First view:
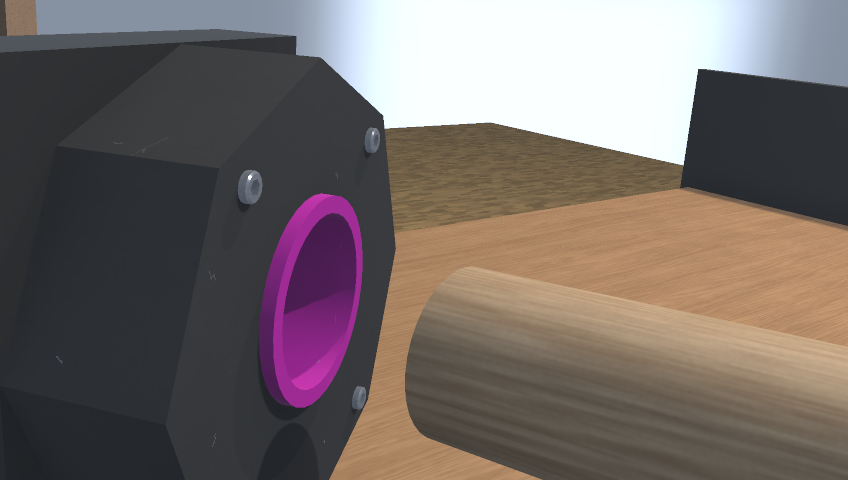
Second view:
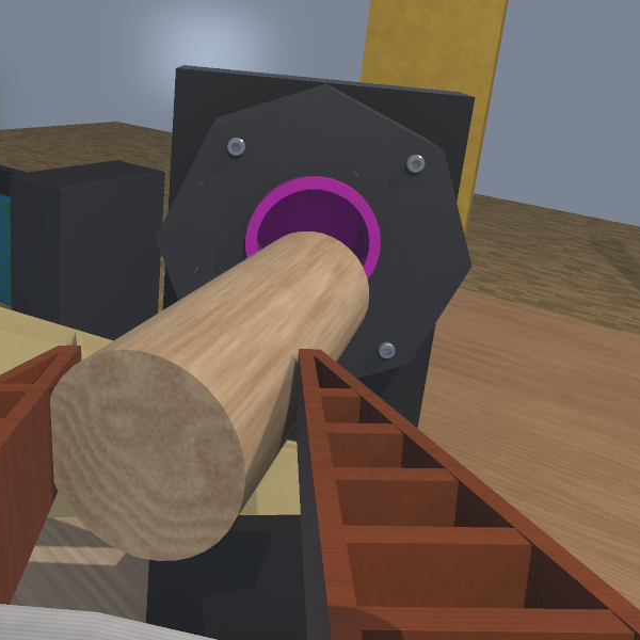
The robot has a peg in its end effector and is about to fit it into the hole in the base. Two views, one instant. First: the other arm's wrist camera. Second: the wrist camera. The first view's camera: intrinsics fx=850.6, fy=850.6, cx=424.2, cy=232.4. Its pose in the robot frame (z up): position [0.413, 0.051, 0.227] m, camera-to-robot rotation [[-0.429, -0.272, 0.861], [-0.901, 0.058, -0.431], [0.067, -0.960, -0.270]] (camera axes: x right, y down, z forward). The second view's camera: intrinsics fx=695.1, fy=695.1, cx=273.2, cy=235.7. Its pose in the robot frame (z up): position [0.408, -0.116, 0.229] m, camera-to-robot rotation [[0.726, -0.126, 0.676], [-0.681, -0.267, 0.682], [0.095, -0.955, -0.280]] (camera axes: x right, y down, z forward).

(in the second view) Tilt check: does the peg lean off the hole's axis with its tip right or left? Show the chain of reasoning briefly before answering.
Tip at x=309, y=290
50 mm back along its center line: x=232, y=366
If it were straight, that would be at x=324, y=396
The difference has a component of 85.8 px left
At about 5.88 px/mm, that's 85.8 / 5.88 = 14.6 mm
Its rear end leans asin(14.6 / 50) = 17° that way, so its tip points right
Final answer: right
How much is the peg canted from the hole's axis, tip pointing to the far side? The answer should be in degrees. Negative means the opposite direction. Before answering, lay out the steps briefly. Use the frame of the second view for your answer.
Tip at x=309, y=290
50 mm back along its center line: x=232, y=366
If it were straight, that would be at x=324, y=396
The difference has a component of 36.4 px to the near side
At about 5.33 px/mm, that's 36.4 / 5.33 = 6.8 mm
Its rear end leans asin(6.8 / 50) = 8° that way, so its tip points to the far side
Final answer: 8
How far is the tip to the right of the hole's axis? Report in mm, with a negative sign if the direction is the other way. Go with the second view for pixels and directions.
-2.8
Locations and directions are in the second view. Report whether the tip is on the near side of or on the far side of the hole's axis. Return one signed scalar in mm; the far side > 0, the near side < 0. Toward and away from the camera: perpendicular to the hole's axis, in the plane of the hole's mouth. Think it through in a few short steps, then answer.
The second view: tip at x=309, y=290, hole at x=312, y=244
The first view: tip at x=458, y=353, hole at x=322, y=301
Let g be the gap along the axis, d the offset away from the second view's camera, and s the offset to the right in the second view
s ≈ -2.8 mm
In the second view it looks 10.6 mm out along the axis: 0.3 g + 0.95 d + 0.02 s = 10.6
In the first view it looks 23.2 mm out along the axis: 0.93 g + 0.23 d + 0.3 s = 23.2
Solving: g = 25.0 mm, d = 3.3 mm
Final answer: 3.3
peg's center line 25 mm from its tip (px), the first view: x=600, y=393
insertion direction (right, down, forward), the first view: [-0.95, -0.14, 0.27]
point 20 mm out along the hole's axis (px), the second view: x=317, y=268
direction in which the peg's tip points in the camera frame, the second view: [0.31, -0.18, 0.93]
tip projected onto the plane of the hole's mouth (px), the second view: x=304, y=257
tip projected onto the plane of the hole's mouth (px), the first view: x=317, y=326
